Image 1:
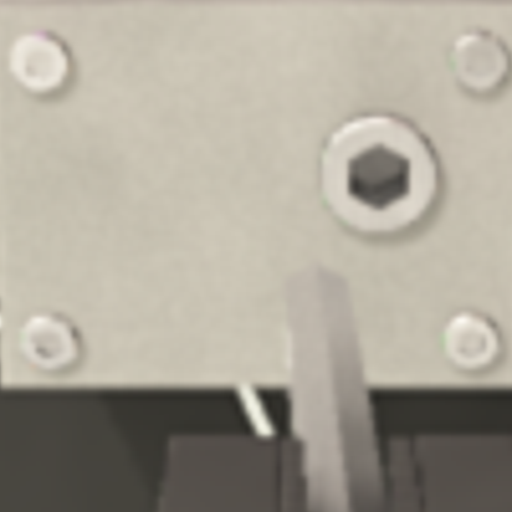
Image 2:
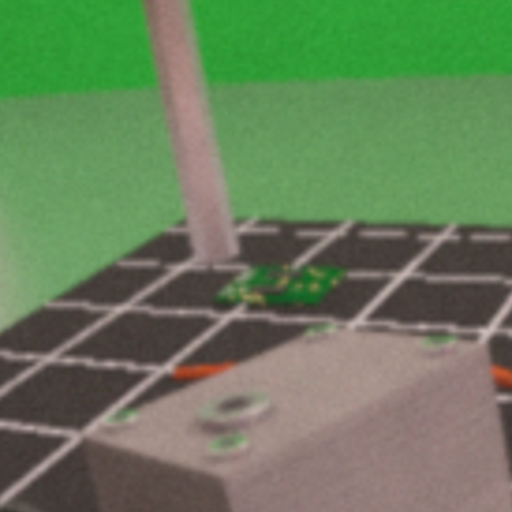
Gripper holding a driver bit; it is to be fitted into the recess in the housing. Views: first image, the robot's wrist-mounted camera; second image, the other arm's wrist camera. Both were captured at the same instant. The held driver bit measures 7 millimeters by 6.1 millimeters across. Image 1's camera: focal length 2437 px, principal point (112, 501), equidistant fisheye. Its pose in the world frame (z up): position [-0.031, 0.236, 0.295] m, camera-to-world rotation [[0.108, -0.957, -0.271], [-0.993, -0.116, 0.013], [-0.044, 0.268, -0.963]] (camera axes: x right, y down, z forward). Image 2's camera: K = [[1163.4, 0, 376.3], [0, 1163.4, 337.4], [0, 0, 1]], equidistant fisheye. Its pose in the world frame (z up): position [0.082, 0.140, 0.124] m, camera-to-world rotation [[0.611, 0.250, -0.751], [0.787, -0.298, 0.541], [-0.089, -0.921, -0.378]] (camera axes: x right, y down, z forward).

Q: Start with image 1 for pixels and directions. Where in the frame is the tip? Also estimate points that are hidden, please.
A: (315, 296)
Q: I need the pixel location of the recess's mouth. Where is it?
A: (378, 177)
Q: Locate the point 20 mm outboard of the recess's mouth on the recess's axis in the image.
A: (391, 237)
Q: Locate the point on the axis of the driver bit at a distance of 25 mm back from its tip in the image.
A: (326, 385)
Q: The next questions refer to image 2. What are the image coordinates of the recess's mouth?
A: (233, 404)
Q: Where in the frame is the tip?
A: (218, 258)
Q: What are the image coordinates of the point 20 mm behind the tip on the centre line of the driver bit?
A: (192, 134)
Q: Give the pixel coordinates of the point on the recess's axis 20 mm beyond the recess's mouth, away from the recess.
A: (203, 280)
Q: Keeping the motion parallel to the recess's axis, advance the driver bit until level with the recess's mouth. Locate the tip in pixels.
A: (247, 384)
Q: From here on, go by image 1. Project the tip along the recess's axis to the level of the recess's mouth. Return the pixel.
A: (307, 227)
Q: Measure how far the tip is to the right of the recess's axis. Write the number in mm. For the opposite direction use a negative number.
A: -8.0
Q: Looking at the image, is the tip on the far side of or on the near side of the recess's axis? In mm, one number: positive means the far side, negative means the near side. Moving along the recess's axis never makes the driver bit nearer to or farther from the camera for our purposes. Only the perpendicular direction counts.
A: 4.2
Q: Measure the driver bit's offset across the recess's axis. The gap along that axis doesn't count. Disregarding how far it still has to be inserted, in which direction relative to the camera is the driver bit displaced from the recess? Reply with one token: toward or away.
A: away
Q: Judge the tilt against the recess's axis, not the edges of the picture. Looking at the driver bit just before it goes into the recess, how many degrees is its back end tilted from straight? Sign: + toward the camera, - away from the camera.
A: +1.8°
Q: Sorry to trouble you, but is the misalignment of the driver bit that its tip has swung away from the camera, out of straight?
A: Yes
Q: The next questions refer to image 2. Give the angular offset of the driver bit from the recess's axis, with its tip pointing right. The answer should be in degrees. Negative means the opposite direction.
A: -0.9
